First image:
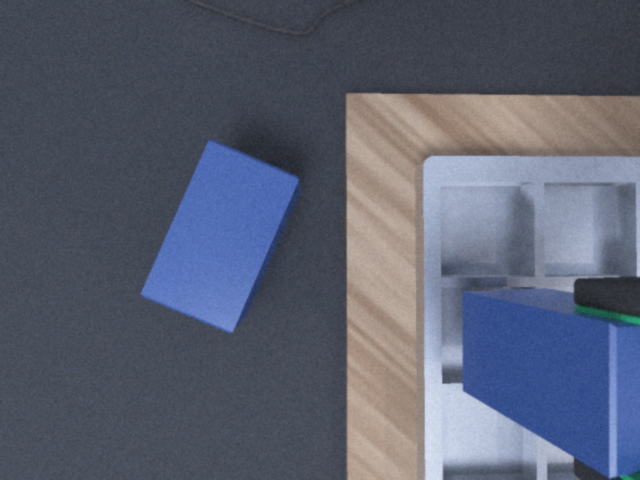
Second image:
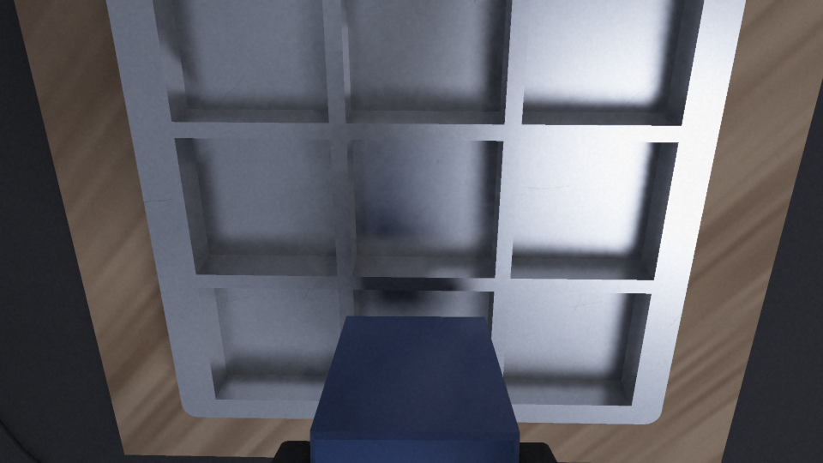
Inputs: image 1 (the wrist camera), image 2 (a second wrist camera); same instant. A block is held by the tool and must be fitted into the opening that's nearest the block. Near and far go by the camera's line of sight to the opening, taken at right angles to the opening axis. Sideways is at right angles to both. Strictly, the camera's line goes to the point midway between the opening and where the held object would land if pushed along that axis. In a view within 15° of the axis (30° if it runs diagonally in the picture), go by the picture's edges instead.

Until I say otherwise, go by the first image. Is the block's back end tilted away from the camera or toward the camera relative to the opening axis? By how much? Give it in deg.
Away, 13°

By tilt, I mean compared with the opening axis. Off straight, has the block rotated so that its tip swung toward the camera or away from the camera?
Toward the camera

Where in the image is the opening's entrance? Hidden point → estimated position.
(488, 335)

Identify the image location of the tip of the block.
(503, 337)

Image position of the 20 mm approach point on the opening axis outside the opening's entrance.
(519, 351)

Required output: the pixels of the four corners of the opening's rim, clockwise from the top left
(441, 287), (535, 287), (536, 382), (441, 383)

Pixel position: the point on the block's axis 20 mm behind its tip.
(558, 356)

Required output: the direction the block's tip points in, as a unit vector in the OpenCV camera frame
[-0.28, 0.00, 0.96]

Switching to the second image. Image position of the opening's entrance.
(423, 349)

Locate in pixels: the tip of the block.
(415, 379)

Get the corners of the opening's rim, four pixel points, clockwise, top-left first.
(353, 289), (494, 291), (487, 403), (357, 401)

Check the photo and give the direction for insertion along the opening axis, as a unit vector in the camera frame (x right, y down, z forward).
[0.02, -0.43, 0.90]

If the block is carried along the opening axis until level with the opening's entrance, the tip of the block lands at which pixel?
(416, 348)

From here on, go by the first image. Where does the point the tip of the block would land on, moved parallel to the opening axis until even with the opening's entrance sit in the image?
(488, 330)
